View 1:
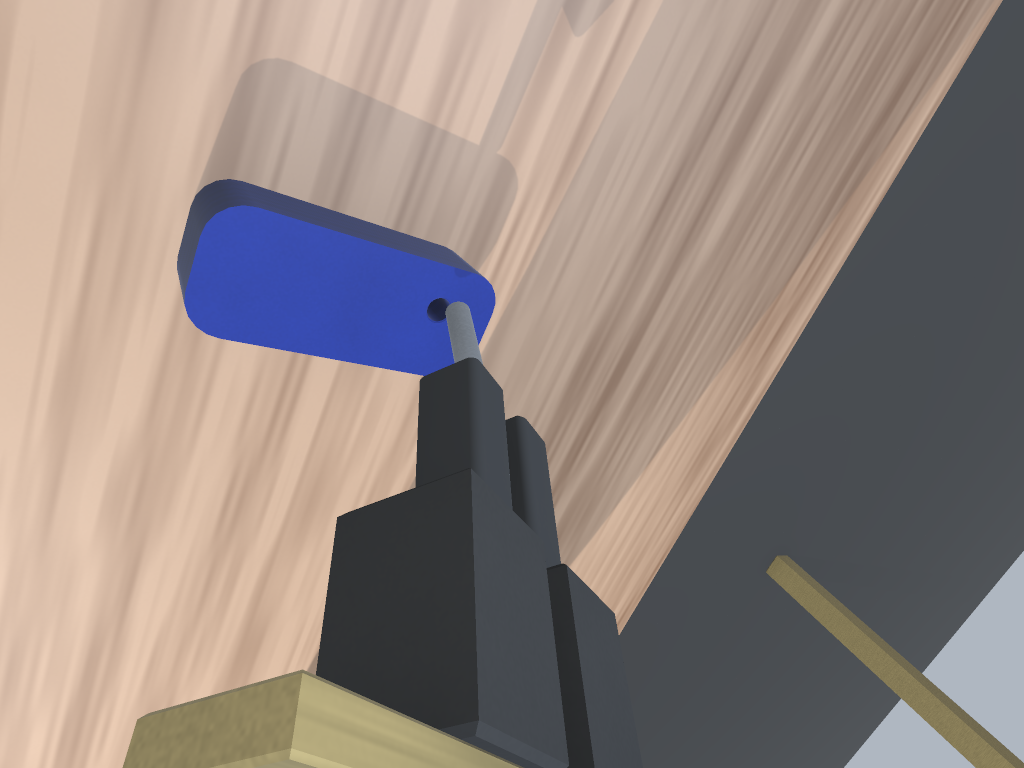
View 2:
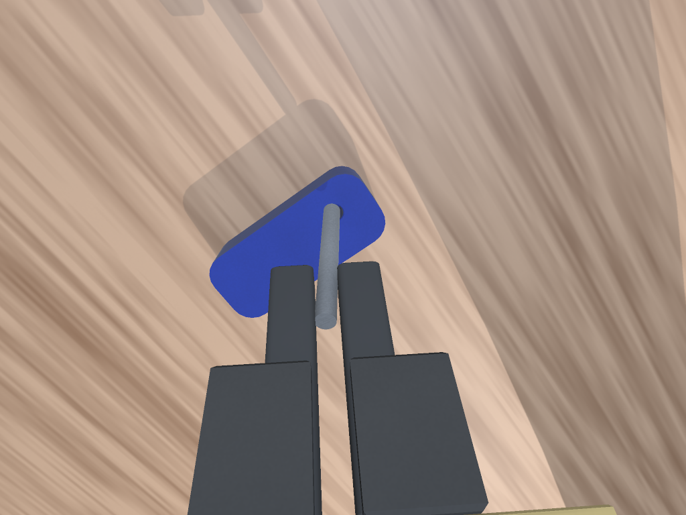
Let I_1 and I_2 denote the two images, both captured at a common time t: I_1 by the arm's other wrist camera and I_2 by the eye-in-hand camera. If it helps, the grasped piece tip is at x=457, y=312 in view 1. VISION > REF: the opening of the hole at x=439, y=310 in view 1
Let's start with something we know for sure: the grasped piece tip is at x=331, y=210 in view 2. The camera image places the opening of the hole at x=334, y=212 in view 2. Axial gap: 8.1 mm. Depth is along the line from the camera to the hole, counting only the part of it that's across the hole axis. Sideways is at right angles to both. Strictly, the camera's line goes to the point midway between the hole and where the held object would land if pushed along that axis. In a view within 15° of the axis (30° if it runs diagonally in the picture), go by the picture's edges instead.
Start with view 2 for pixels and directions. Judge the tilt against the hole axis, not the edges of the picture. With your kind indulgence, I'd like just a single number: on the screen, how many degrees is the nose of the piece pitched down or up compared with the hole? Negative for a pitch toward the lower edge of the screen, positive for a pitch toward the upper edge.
+18°

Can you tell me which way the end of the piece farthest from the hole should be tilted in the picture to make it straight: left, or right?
Right

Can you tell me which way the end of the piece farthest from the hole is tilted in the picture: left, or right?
Left

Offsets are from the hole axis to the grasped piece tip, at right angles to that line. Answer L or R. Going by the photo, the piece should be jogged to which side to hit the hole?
R

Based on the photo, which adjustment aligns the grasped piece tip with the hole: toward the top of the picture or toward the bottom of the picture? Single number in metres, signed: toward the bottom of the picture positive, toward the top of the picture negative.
0.003
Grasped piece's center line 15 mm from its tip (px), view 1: x=465, y=346
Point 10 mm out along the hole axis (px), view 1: x=454, y=326
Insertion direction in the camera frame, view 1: [-0.45, -0.48, 0.75]
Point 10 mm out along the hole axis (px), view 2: x=336, y=219
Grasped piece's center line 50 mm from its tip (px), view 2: x=326, y=303
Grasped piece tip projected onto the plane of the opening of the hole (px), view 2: x=331, y=205
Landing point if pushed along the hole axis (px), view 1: x=445, y=299
